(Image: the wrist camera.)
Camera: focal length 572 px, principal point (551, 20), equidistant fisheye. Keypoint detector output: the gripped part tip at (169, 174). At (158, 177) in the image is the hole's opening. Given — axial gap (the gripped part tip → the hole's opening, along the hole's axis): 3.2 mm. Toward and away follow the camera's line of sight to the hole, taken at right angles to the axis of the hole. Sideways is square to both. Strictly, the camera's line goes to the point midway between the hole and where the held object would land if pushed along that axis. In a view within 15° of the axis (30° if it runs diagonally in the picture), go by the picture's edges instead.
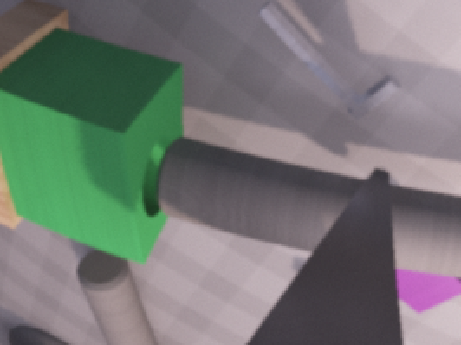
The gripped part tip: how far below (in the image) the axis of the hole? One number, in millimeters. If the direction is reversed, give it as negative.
-2
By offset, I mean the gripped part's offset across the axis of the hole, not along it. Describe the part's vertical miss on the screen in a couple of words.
Too far up
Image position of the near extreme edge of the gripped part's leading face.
(157, 170)
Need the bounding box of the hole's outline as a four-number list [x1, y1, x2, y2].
[142, 137, 173, 217]
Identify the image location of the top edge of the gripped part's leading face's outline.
(176, 142)
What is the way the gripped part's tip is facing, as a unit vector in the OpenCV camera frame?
[-0.95, -0.20, -0.23]
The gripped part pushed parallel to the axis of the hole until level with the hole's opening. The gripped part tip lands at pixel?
(159, 171)
